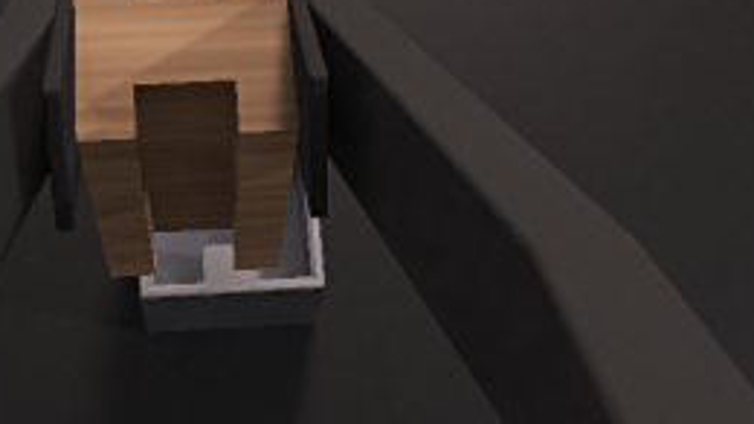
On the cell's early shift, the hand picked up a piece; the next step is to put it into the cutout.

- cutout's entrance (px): (227, 205)
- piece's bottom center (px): (190, 194)
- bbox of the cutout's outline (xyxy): [146, 130, 310, 283]
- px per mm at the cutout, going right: 4.8
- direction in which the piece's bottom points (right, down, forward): [0.02, 0.43, 0.90]
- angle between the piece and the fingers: 50°
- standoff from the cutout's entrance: 3.16 cm
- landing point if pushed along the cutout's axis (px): (193, 248)
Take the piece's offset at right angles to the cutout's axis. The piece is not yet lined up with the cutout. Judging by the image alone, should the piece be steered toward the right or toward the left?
Toward the right
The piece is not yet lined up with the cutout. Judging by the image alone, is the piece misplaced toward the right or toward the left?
Toward the left
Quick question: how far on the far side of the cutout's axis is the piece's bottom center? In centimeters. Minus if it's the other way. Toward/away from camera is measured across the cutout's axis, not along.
-0.93
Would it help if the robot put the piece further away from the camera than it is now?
Yes
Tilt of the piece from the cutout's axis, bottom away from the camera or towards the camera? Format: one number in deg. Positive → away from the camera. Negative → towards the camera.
0
